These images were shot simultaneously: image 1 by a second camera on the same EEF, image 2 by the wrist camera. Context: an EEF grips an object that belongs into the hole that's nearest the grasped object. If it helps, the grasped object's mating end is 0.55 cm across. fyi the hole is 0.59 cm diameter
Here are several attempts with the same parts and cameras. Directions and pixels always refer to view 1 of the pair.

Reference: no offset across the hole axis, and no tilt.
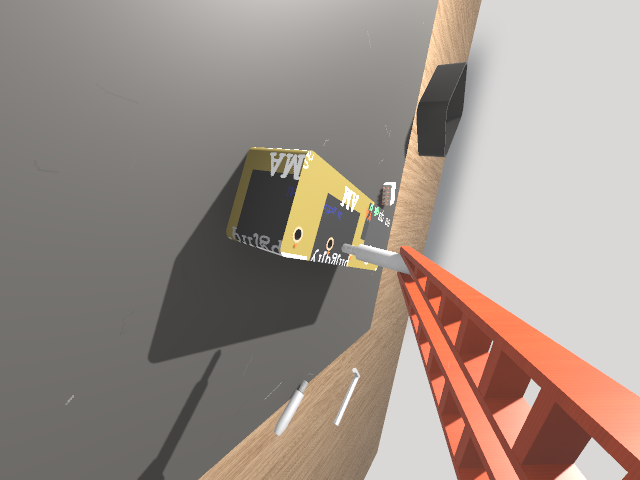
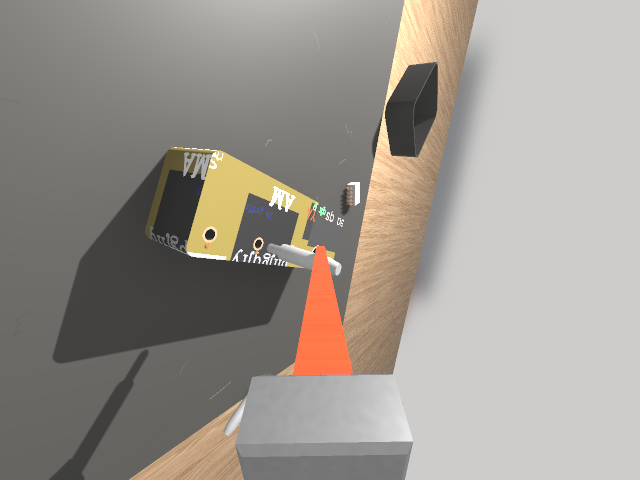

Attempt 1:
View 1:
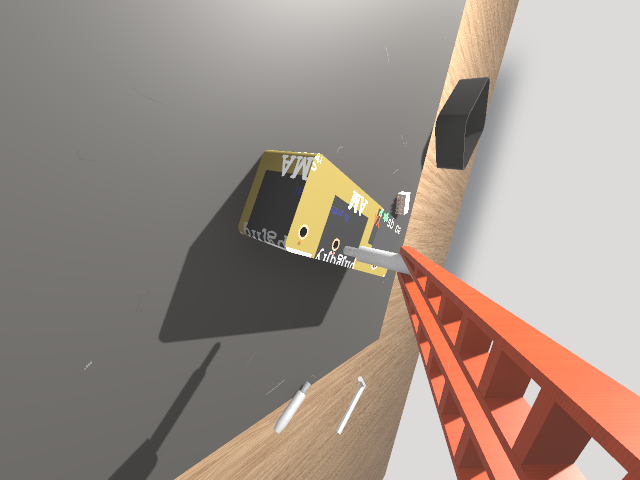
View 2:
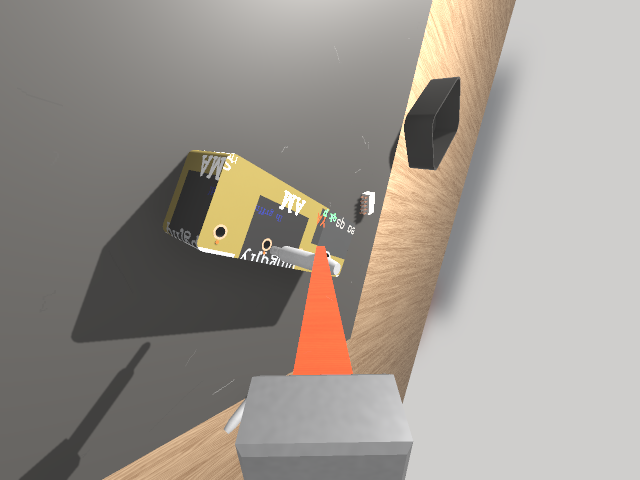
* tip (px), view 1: (344, 250)

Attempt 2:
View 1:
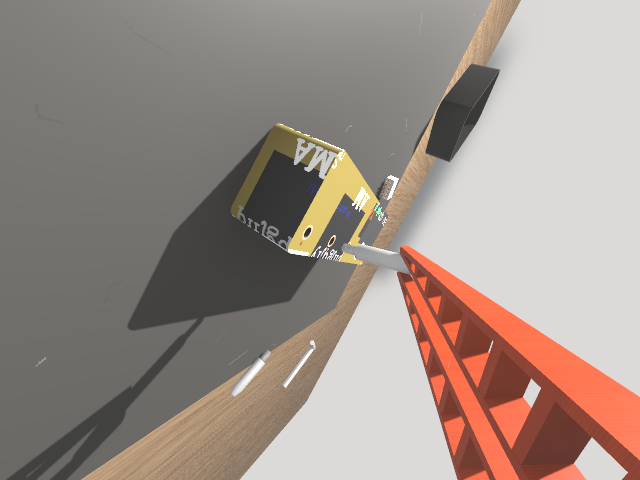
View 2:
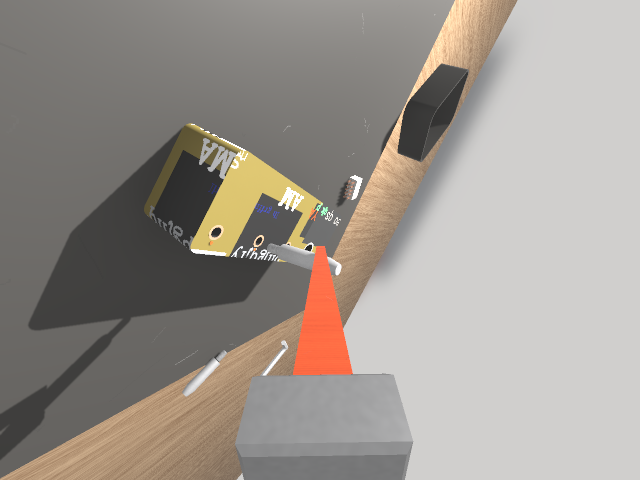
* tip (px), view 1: (343, 247)
